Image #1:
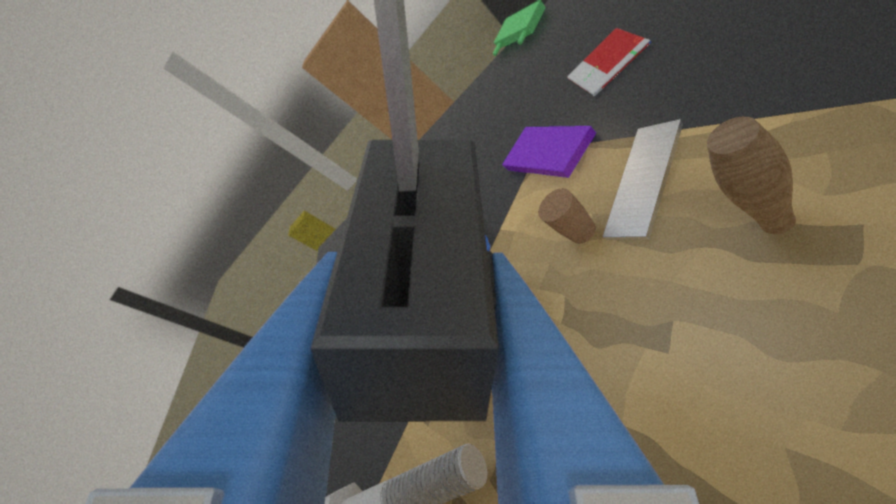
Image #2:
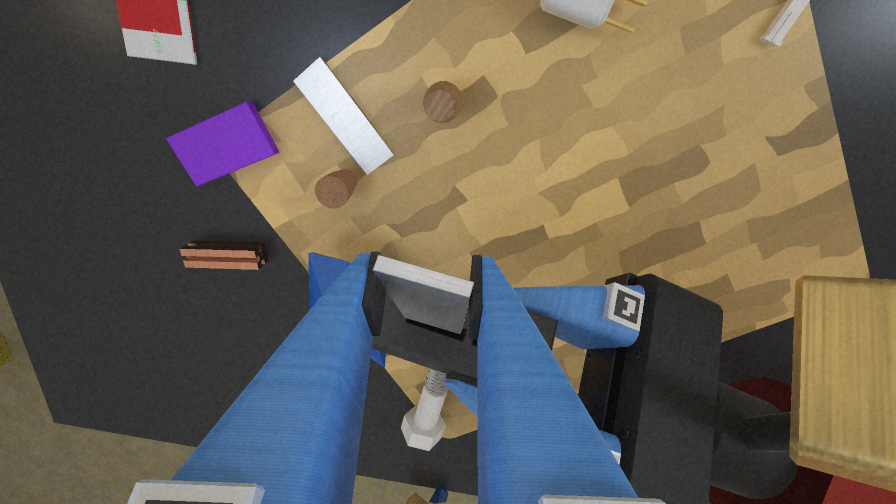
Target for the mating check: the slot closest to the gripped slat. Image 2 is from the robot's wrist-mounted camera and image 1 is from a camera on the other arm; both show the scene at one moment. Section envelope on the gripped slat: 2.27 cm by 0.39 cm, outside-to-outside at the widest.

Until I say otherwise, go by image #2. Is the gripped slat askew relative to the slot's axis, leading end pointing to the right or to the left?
Right
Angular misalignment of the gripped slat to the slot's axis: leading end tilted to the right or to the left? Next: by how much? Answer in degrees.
6.2° right
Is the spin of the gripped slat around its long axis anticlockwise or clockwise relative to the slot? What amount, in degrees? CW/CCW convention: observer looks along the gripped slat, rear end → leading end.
1.4° anticlockwise
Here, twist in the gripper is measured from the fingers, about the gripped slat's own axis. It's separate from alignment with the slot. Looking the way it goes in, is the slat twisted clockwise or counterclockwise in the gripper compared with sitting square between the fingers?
It's twisted clockwise in the gripper.
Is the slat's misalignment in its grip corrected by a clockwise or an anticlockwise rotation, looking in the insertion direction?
Anticlockwise
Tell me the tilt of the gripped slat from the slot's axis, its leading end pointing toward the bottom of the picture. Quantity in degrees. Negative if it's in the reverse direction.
-1.4
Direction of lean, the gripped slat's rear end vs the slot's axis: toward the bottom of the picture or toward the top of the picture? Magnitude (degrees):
1.4° down
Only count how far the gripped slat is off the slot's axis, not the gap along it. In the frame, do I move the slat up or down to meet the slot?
down
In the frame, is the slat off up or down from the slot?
up
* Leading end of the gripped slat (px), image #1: (409, 169)
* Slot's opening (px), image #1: (408, 186)
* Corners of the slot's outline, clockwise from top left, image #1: (401, 162), (419, 162), (415, 215), (394, 215)
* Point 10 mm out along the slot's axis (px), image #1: (405, 151)
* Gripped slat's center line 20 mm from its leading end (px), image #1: (400, 87)
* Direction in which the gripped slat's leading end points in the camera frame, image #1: [0.05, 0.79, 0.61]
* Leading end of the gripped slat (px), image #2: (433, 321)
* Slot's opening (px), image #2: (436, 325)
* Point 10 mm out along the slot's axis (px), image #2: (438, 321)
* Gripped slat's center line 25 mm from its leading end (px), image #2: (431, 310)
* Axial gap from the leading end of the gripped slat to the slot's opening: 4.2 mm
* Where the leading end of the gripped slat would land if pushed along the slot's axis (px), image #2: (433, 322)
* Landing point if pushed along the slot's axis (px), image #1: (410, 183)
